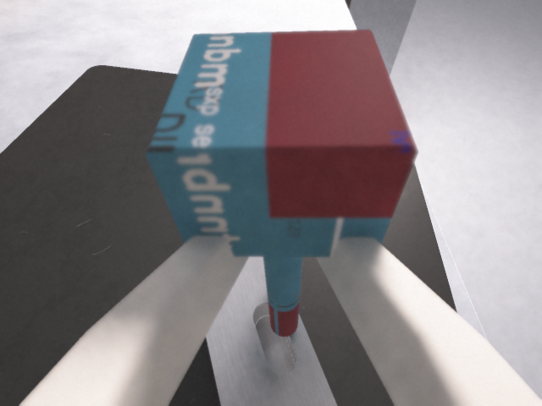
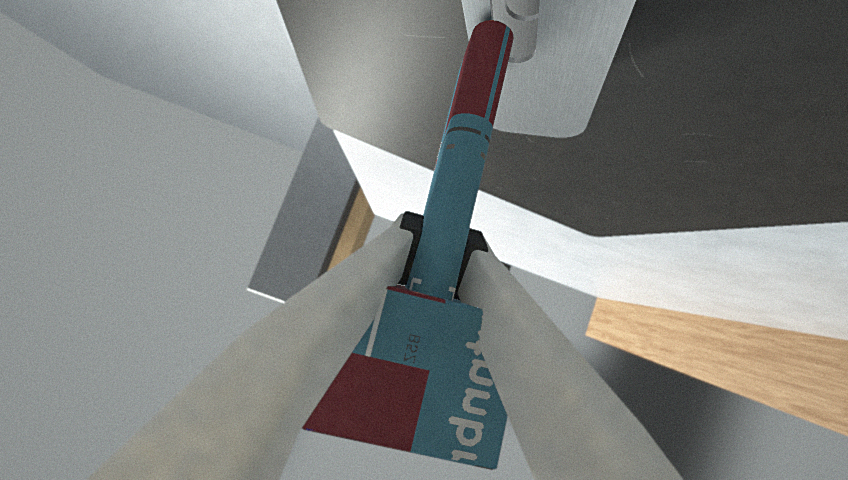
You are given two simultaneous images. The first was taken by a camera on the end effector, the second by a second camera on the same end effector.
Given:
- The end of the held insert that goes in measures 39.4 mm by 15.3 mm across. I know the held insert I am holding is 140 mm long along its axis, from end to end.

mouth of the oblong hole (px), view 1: (273, 336)
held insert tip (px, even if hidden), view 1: (284, 302)
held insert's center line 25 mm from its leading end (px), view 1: (283, 283)
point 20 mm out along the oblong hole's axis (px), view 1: (273, 322)
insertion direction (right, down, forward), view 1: [0.03, 0.64, 0.77]
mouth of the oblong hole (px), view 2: (514, 24)
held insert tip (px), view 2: (484, 54)
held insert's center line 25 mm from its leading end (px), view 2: (470, 112)
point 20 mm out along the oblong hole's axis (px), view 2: (501, 76)
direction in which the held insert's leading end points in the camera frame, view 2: [0.24, -0.96, 0.12]
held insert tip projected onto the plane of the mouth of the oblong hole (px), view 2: (484, 54)
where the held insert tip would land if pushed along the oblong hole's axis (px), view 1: (284, 302)
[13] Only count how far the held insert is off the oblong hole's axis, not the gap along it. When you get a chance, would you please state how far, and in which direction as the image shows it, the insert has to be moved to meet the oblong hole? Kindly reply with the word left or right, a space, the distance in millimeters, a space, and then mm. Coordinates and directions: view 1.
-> left 6.3 mm
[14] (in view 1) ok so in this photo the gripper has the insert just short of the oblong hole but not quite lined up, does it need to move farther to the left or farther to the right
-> farther to the left
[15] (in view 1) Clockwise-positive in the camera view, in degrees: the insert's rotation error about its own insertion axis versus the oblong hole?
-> 21°
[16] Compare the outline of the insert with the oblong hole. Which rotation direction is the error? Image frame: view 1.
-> Clockwise
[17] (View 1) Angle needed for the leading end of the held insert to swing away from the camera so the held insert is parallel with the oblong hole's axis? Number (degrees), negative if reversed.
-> 0
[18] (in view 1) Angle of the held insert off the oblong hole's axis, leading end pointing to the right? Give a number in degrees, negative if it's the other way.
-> 0
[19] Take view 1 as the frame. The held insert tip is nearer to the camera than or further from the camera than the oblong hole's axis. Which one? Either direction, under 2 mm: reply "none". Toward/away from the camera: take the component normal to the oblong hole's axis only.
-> further
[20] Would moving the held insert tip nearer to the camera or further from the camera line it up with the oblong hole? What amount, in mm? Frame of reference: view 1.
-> nearer, 18.7 mm
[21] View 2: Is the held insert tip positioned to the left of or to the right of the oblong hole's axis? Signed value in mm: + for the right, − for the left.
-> -8.1
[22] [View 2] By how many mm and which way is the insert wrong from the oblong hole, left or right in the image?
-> 8.1 mm left
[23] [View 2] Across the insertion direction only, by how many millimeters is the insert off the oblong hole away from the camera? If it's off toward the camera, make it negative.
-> +18.0 mm
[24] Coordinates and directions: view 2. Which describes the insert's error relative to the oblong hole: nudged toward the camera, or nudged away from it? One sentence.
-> It's nudged away from the camera.
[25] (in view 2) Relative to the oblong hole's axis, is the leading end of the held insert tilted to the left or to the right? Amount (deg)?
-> 0 degrees
